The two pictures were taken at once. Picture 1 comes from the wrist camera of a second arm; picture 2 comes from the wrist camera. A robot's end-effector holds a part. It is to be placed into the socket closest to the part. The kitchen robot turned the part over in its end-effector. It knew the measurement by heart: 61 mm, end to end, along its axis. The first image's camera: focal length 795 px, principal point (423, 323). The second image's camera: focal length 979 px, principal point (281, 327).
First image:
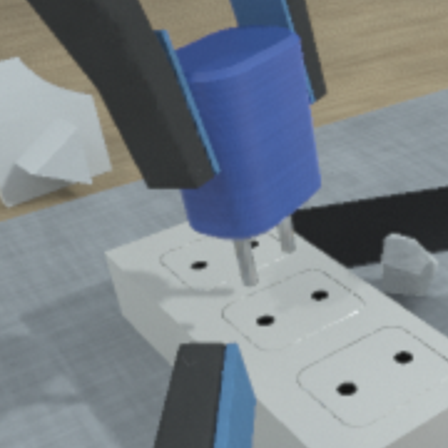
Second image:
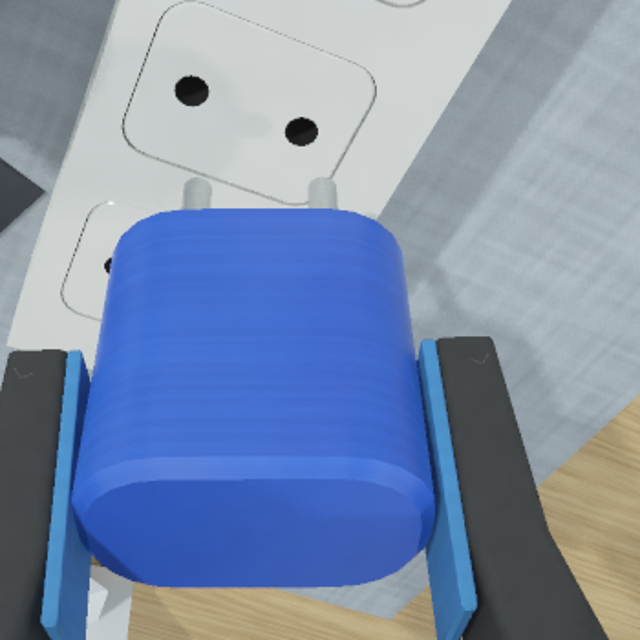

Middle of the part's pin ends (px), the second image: (260, 186)
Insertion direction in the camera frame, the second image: [-0.01, -0.68, 0.73]
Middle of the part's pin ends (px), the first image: (270, 266)
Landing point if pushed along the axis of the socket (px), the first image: (276, 307)
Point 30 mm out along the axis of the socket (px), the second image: (243, 225)

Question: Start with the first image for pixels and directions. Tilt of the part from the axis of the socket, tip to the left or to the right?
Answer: Right

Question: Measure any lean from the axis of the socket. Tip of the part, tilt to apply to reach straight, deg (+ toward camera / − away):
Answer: -2°
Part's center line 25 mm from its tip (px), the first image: (253, 186)
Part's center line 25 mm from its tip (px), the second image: (257, 302)
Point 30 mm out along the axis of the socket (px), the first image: (281, 218)

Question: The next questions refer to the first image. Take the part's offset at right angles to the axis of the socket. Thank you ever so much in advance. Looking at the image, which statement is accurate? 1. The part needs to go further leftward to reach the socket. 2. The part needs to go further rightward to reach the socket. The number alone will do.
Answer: 2

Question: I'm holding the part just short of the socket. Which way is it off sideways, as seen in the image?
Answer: Left.
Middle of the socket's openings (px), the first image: (293, 307)
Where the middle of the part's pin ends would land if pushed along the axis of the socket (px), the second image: (260, 135)

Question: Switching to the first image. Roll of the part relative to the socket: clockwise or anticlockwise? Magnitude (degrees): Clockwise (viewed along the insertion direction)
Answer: 23 degrees anticlockwise

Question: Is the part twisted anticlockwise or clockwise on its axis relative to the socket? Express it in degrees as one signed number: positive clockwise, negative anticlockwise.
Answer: -23
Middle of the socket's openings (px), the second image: (247, 111)

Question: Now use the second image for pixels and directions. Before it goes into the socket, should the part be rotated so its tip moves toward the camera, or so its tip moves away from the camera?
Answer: It should be rotated so its tip moves away from the camera.

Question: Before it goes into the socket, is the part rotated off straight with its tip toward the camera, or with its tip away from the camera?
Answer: It's rotated with its tip toward the camera.

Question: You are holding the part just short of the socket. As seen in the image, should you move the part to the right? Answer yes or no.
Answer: No

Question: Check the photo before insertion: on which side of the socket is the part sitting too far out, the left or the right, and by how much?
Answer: The right, 2 mm
